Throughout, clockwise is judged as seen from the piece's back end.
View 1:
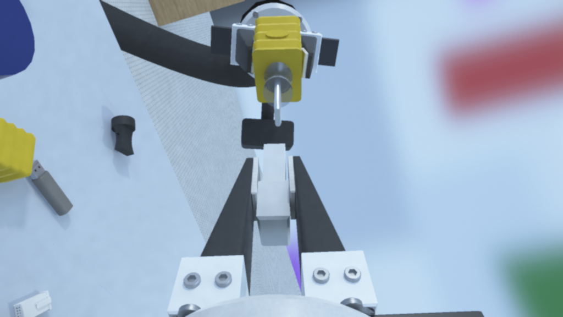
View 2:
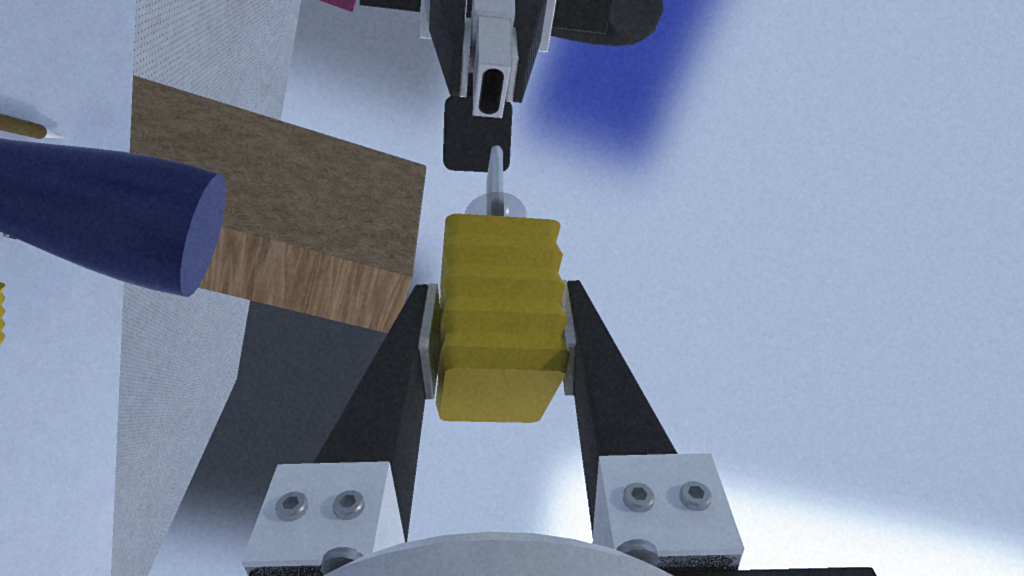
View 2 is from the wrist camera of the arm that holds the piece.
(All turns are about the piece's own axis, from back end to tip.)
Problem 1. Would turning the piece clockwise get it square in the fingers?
no
